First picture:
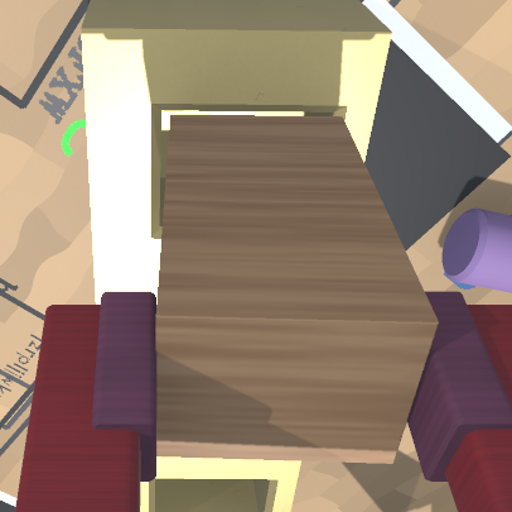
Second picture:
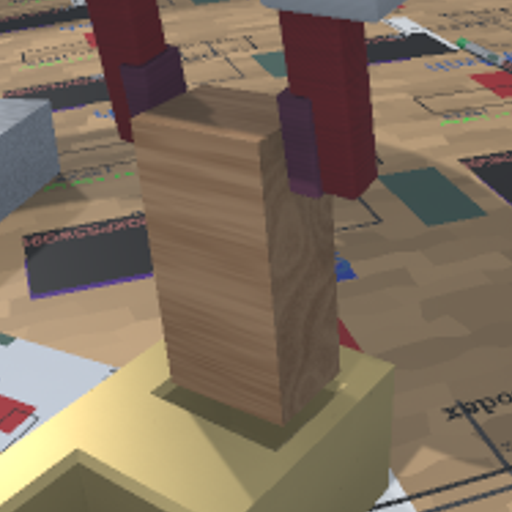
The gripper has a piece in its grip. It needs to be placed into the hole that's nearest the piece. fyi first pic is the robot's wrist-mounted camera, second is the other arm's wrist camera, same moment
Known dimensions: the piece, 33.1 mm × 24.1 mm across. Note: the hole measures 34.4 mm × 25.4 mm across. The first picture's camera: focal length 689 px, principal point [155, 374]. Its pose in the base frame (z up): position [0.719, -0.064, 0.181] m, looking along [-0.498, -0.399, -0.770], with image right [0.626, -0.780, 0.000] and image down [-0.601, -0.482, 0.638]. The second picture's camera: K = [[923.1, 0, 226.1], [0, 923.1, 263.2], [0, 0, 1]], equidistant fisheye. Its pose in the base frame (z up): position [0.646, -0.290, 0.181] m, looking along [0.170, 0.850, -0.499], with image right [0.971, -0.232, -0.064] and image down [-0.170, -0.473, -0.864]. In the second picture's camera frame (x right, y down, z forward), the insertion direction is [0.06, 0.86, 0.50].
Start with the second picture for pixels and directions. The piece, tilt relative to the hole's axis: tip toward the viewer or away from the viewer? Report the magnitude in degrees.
1 deg toward
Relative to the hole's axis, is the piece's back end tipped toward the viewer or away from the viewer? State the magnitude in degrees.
1 deg away
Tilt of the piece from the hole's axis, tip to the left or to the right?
Right
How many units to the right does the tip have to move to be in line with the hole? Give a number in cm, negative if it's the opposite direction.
-0.20
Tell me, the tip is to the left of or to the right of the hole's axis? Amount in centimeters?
0.20 cm right
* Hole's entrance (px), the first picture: [242, 176]
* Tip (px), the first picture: [250, 174]
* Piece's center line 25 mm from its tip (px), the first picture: [259, 234]
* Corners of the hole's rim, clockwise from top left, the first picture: [161, 114], [335, 115], [315, 232], [159, 230]
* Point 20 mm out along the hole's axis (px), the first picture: [253, 221]
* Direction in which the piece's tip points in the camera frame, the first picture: [0.04, -0.64, 0.77]
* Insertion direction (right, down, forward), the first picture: [0.00, -0.64, 0.77]
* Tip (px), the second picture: [255, 378]
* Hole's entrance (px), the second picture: [248, 389]
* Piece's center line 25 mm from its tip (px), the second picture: [246, 289]
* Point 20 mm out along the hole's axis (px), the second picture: [243, 321]
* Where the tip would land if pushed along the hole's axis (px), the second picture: [256, 387]
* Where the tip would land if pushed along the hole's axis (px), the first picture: [249, 168]
